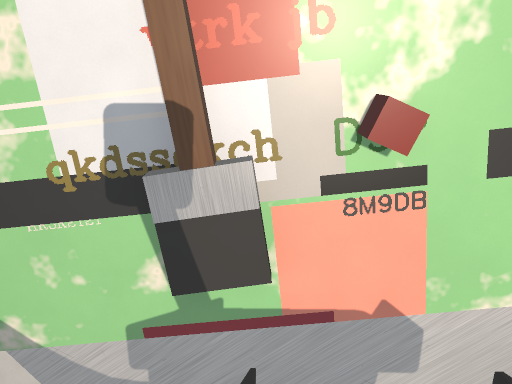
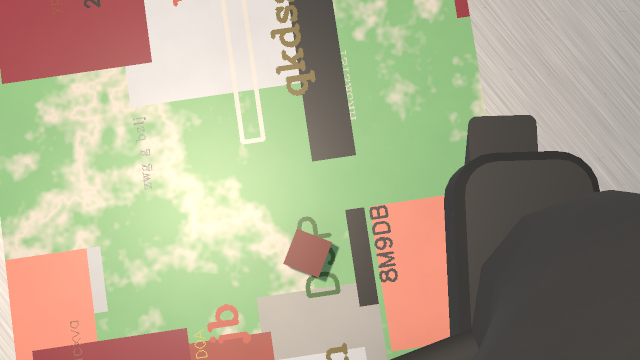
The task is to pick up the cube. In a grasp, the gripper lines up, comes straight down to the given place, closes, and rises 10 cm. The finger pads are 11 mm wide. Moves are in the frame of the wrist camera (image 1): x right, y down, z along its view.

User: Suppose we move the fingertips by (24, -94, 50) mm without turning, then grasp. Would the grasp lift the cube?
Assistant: Yes
